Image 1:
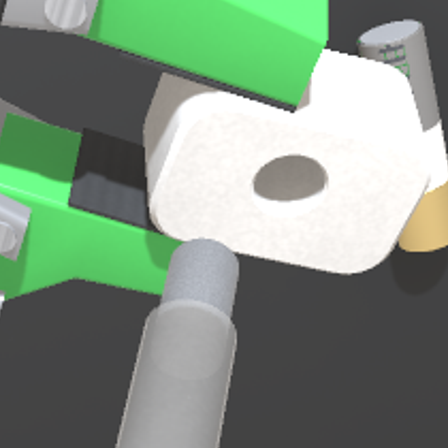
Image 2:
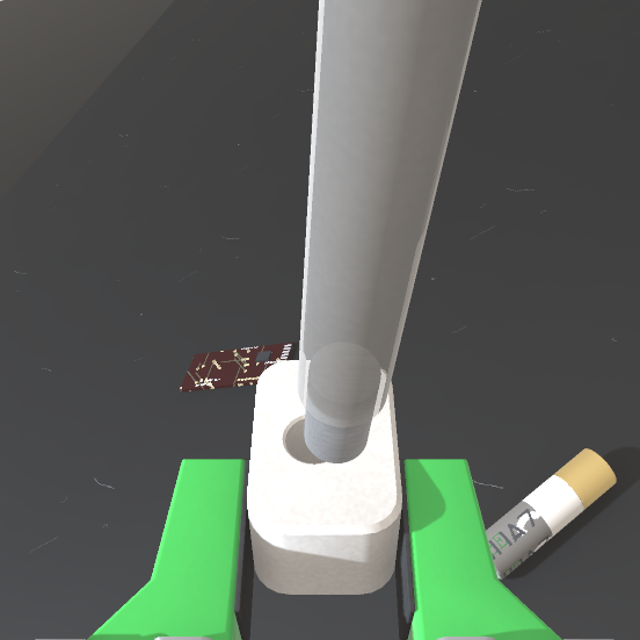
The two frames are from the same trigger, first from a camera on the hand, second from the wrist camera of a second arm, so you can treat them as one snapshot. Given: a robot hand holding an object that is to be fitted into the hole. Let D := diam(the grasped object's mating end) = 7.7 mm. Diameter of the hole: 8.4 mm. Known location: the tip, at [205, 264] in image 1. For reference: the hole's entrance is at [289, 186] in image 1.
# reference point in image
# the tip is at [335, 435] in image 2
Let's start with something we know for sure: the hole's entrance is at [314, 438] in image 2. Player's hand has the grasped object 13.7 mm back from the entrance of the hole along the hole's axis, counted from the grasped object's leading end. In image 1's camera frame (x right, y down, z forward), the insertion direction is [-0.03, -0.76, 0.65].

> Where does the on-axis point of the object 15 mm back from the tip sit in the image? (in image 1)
[185, 358]
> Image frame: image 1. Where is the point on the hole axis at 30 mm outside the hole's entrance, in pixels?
[321, 369]
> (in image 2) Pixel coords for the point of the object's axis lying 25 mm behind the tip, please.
[353, 312]
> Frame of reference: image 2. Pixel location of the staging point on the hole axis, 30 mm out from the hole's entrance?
[312, 275]
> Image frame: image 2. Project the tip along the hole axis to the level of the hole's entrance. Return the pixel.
[334, 501]
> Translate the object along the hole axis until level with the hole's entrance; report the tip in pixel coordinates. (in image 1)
[196, 186]
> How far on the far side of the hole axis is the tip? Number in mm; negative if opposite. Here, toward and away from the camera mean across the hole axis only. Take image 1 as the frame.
-2
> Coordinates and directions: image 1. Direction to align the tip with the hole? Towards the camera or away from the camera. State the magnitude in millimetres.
2 mm away
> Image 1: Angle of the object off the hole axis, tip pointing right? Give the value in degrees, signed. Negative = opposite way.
+12
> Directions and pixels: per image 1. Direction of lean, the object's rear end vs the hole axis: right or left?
left
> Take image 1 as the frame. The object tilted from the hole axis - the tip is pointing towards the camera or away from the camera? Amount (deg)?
2 degrees away
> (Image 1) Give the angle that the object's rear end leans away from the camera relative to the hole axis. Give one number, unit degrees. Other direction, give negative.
-2
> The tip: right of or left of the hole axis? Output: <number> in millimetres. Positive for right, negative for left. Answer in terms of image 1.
-11
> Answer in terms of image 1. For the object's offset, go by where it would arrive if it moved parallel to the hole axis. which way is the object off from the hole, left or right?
left
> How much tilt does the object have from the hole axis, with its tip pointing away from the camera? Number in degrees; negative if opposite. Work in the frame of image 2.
+11
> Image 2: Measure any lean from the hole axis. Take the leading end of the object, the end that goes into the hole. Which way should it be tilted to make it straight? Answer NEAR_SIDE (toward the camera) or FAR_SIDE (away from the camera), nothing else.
NEAR_SIDE
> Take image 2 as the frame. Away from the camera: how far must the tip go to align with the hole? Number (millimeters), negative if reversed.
+11
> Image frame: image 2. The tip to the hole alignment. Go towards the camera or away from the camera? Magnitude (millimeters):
11 mm away
